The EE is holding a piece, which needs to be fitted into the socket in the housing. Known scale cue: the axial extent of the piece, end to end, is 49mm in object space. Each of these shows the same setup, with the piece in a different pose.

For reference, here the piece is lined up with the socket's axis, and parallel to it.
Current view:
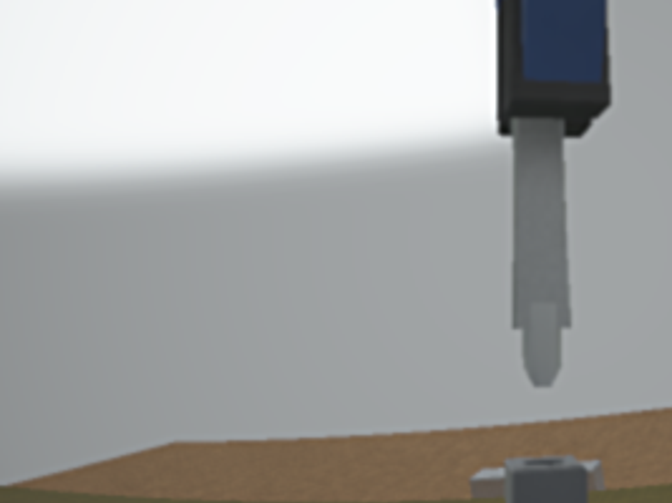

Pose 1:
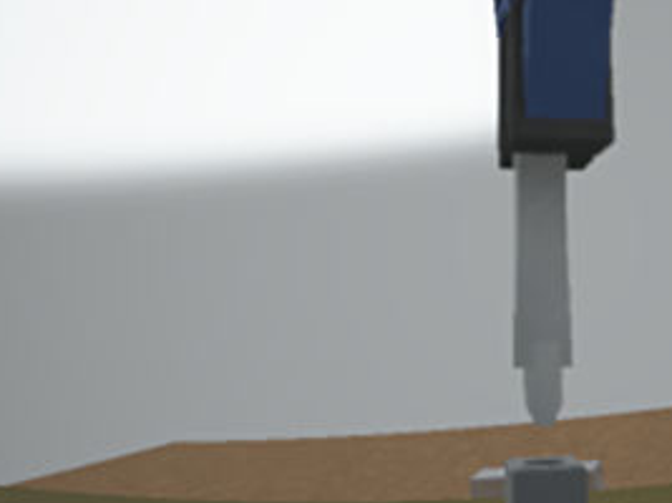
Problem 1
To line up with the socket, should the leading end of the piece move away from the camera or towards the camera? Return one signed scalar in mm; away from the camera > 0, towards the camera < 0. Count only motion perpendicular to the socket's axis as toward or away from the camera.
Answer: 0.1

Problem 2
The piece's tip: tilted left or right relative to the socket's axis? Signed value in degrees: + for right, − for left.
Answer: 0

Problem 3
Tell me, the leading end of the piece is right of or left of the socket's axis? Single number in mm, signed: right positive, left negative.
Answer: 0.1

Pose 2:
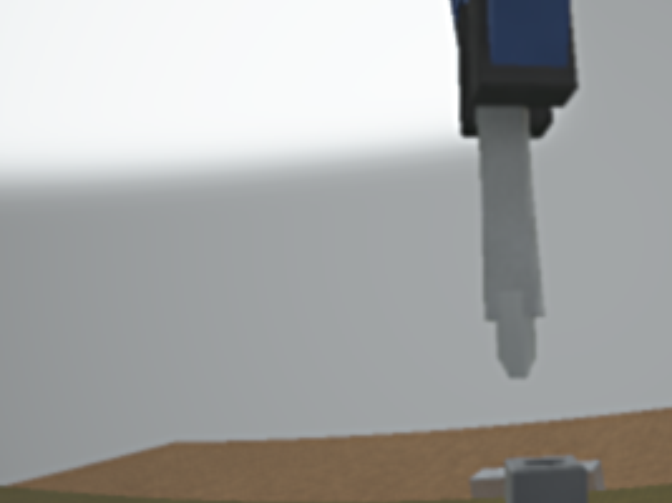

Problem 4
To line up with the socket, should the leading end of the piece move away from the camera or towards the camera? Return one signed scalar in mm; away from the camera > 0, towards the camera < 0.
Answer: 2.1

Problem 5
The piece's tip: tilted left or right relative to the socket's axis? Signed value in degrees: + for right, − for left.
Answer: 3

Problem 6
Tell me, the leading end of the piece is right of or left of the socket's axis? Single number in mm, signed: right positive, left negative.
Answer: -2.8

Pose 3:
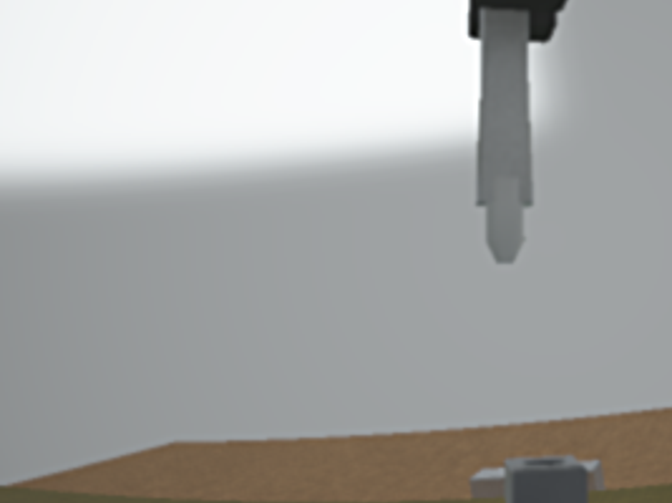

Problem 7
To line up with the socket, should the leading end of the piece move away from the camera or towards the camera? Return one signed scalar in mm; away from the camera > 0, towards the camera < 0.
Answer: 0.4

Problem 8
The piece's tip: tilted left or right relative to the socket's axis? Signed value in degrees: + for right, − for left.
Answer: 0

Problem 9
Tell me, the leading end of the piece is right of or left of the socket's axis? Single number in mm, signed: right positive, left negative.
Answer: -4.2

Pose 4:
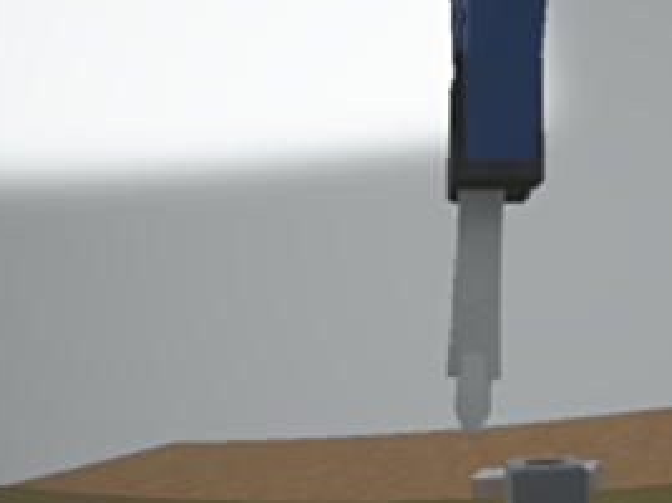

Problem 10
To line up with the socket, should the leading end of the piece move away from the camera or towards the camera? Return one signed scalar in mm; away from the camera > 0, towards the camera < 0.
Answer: -6.8

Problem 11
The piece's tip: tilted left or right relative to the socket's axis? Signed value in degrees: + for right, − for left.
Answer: -3

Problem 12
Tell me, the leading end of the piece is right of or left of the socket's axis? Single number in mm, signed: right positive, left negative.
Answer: -8.9

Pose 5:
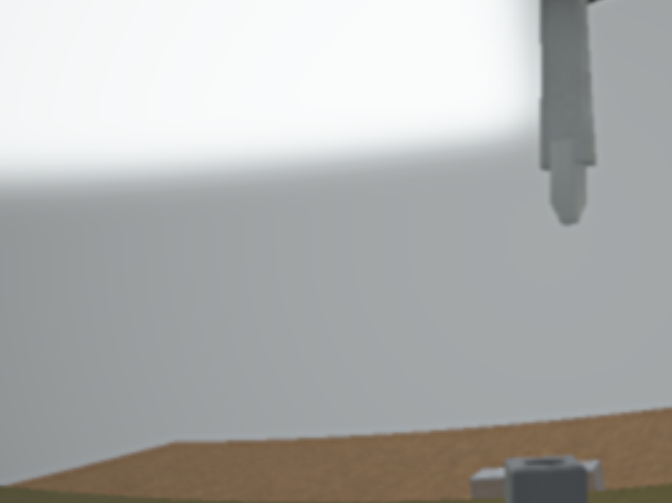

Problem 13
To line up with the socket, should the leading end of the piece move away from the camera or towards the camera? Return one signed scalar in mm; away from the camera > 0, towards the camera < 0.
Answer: -0.3

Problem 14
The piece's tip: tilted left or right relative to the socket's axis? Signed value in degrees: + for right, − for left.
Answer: 0

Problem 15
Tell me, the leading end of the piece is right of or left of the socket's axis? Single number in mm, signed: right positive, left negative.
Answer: 3.6

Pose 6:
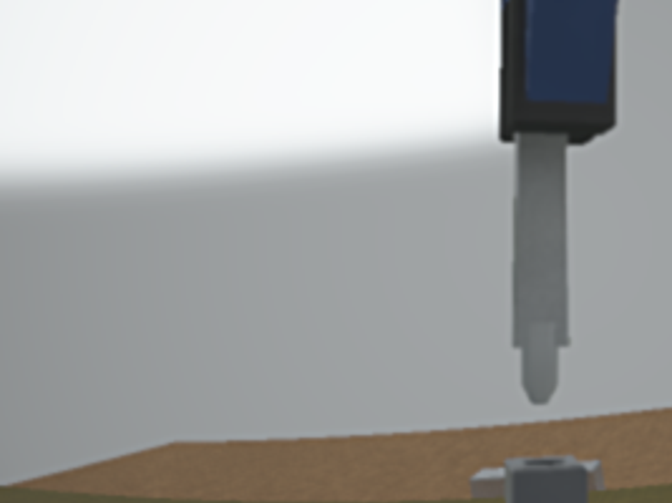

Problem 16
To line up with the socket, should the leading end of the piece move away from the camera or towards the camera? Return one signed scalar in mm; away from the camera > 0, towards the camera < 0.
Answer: -1.4

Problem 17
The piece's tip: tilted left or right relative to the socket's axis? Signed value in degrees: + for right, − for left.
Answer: -1

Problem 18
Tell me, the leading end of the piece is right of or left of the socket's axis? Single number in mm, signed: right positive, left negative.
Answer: -0.4

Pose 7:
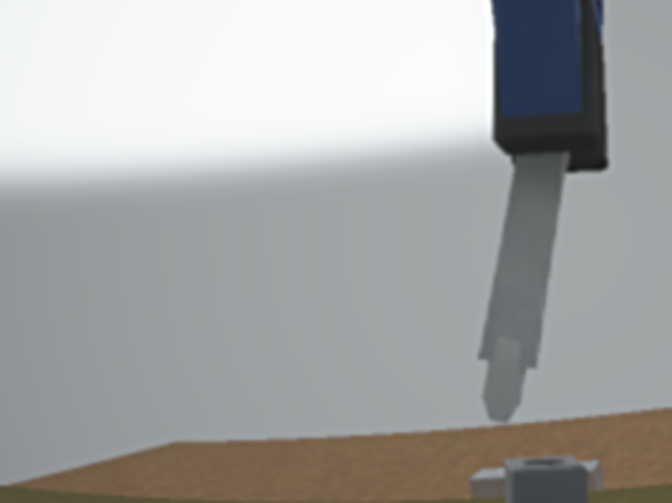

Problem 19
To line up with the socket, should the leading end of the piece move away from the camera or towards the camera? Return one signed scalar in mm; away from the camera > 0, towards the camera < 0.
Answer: 0.2

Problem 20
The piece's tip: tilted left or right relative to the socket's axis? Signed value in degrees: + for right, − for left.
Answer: -10

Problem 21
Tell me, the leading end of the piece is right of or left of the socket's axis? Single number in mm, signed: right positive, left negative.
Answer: -5.4
